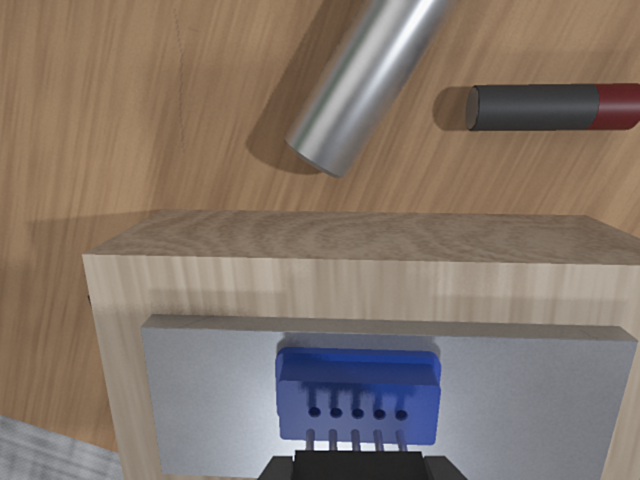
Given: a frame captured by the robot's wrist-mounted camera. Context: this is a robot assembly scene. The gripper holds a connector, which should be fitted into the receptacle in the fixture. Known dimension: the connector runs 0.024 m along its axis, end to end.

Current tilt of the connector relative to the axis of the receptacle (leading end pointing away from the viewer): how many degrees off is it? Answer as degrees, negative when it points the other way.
-3

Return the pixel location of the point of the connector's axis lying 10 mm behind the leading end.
(358, 471)

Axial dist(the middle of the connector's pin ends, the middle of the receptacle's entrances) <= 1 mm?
no

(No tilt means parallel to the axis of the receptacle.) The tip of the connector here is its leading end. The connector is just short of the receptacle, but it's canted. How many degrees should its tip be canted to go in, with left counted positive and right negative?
-2°

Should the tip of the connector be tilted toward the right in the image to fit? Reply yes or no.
yes

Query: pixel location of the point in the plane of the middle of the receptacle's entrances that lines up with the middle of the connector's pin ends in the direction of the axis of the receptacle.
(354, 421)

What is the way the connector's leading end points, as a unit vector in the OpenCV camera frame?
[0.01, -0.36, 0.93]

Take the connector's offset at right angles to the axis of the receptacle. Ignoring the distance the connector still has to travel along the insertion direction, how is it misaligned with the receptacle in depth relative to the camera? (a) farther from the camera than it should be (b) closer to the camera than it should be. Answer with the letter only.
a

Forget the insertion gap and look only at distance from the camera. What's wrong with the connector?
Too far from the camera.

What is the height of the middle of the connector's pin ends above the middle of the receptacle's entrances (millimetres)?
3.4

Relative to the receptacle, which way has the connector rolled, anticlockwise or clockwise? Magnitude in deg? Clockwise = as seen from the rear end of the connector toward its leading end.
0°

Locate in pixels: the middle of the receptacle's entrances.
(357, 413)

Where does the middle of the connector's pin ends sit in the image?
(355, 432)
